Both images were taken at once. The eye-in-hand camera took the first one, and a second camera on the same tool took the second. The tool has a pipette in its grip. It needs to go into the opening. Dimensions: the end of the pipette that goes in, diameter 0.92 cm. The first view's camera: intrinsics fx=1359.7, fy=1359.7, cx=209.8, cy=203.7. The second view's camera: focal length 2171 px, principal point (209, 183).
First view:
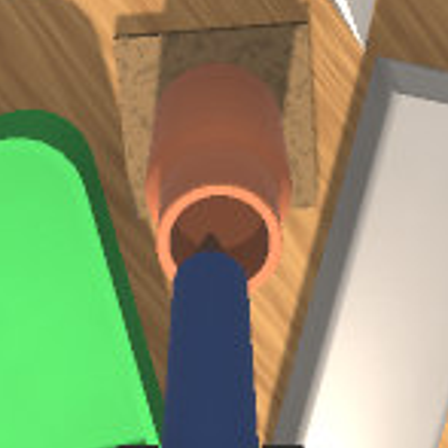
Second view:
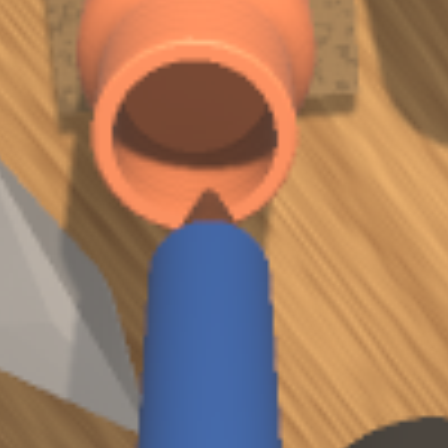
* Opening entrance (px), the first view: (219, 242)
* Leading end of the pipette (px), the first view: (210, 238)
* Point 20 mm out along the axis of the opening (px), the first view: (220, 291)
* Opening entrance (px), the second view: (194, 138)
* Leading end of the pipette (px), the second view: (209, 197)
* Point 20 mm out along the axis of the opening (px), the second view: (193, 213)
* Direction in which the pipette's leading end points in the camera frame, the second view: [0.00, -0.37, 0.93]
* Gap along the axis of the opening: 7.1 mm
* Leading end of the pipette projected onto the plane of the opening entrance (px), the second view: (209, 171)
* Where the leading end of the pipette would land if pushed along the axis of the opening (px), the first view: (210, 222)

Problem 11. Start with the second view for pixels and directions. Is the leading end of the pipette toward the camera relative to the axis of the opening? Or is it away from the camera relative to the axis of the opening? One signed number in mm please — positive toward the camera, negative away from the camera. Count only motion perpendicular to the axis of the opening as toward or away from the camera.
-3.6
